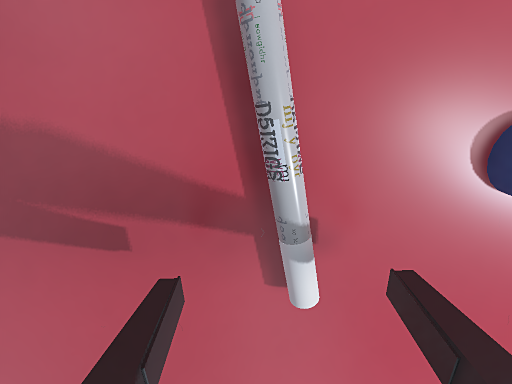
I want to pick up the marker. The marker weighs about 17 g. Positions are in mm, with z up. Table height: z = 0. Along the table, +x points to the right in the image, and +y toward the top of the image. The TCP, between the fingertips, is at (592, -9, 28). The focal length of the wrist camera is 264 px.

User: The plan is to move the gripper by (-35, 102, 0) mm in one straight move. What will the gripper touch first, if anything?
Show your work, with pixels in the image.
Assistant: Path of the gripper's tip: (284, 285) to (182, 12)
Height above the table: 28 mm to 28 mm
Nothing is in the way.
Answer: Nothing
